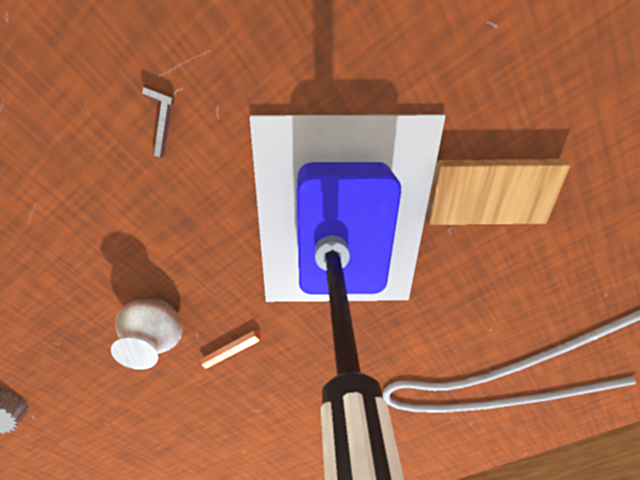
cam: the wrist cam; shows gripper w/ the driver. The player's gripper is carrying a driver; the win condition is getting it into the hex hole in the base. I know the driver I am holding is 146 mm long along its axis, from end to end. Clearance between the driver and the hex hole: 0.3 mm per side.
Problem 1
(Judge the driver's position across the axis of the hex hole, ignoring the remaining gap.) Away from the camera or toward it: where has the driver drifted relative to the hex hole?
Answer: Toward it
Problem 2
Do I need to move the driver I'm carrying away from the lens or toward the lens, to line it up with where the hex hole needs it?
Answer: I need to move it away from the lens.
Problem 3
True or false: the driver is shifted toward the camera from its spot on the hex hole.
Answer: True
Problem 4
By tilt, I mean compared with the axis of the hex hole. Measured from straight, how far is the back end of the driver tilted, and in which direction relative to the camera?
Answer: 6°, away from the camera
